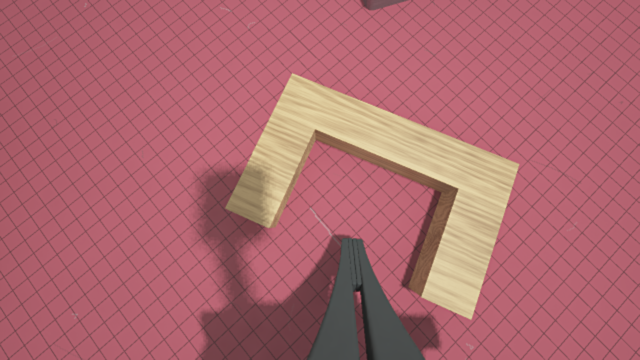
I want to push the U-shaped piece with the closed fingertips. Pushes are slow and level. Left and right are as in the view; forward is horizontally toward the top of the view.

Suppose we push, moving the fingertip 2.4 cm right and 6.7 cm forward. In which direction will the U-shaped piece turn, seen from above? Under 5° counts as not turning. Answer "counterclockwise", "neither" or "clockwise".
neither

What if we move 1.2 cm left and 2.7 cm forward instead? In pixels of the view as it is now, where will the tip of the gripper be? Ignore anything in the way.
(330, 193)
